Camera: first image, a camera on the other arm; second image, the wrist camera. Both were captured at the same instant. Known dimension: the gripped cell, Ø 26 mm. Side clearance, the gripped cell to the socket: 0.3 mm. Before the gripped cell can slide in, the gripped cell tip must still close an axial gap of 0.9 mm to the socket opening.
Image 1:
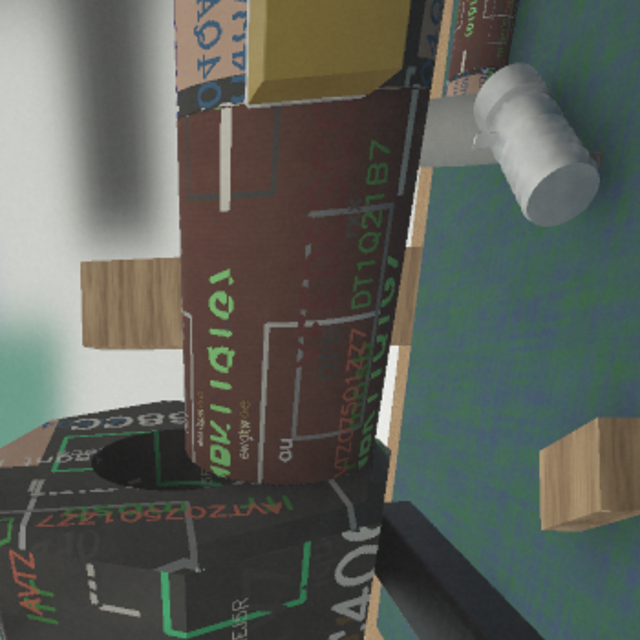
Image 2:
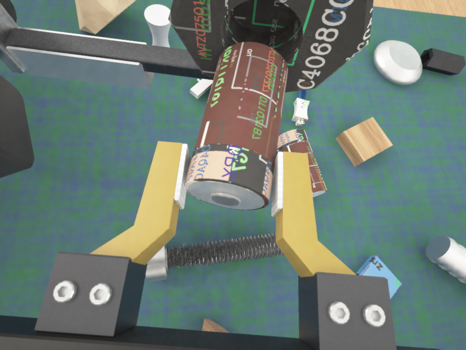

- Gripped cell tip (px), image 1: (276, 446)
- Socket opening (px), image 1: (180, 455)
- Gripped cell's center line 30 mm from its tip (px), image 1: (291, 205)
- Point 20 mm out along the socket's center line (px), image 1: (175, 310)
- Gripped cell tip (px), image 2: (252, 70)
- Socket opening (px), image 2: (261, 38)
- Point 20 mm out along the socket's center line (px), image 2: (255, 87)
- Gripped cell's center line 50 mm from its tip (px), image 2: (225, 197)
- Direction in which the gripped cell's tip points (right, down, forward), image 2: [0.19, -0.91, 0.37]
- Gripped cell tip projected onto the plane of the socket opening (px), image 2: (252, 68)
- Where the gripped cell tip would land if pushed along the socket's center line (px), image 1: (275, 452)

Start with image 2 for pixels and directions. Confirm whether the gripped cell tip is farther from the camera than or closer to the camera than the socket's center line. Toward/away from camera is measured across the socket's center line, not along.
Farther

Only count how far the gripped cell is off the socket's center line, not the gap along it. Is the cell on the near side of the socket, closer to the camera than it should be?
No

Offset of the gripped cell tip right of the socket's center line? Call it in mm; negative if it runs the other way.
-2

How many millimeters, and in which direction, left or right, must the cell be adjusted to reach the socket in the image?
2 mm, right

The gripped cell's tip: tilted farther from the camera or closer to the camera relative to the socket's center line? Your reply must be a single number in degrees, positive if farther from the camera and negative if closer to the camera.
0.3

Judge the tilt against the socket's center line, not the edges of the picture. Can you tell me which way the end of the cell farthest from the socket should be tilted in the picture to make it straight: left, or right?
Right

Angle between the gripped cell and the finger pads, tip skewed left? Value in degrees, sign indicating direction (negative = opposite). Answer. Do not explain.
-6.7
